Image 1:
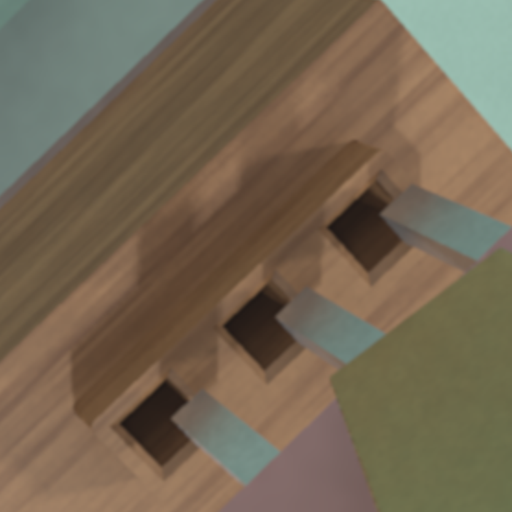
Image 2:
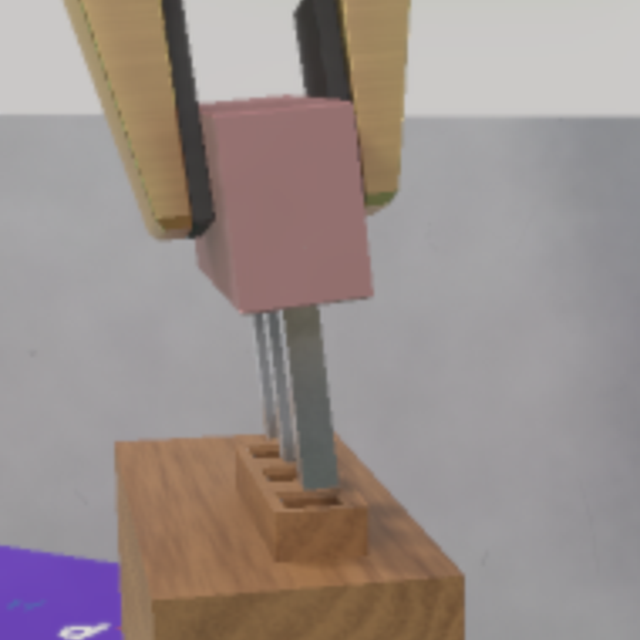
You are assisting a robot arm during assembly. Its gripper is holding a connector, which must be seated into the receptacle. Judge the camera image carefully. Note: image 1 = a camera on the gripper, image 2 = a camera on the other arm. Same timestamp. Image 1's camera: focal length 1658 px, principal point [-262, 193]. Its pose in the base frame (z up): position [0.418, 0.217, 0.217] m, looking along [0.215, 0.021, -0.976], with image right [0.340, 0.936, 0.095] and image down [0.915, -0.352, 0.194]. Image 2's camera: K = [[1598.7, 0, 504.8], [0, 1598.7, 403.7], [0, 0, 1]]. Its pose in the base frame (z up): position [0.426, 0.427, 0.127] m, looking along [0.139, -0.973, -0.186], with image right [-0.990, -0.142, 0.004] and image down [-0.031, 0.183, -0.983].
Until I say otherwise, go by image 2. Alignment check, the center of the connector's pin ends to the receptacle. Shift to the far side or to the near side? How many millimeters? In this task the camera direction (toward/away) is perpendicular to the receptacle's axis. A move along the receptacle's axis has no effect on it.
Far side, 2.3 mm

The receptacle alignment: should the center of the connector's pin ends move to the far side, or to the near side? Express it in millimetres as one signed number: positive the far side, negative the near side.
2.3

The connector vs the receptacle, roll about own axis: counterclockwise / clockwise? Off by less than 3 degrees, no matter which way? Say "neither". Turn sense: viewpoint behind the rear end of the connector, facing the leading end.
neither

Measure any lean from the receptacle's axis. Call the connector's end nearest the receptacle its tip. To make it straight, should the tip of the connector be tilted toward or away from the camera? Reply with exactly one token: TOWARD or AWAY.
TOWARD

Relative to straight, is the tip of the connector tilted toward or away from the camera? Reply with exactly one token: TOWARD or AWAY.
AWAY

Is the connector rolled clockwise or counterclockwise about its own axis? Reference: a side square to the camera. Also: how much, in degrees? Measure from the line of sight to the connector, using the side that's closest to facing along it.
Counterclockwise, 8 degrees
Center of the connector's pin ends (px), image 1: [303, 315]
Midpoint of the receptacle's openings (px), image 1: [271, 327]
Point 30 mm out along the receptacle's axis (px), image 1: [454, 450]
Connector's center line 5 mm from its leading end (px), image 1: [334, 335]
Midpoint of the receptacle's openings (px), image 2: [296, 473]
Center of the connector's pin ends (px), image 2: [299, 457]
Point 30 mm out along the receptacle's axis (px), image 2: [291, 201]
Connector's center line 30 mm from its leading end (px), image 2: [266, 183]
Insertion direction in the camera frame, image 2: [0.00, 0.98, 0.19]
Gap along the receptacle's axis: 2.3 mm
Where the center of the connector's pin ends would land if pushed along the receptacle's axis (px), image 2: [299, 477]
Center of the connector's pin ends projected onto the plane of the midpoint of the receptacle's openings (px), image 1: [291, 308]
